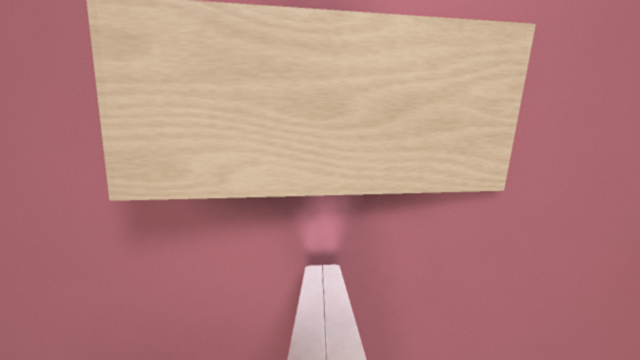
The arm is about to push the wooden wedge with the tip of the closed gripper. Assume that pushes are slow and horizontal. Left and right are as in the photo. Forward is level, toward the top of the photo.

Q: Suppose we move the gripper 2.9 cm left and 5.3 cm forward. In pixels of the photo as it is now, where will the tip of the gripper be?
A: (222, 109)

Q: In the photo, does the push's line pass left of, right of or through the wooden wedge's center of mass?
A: Left of it

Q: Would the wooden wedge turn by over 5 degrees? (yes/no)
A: yes
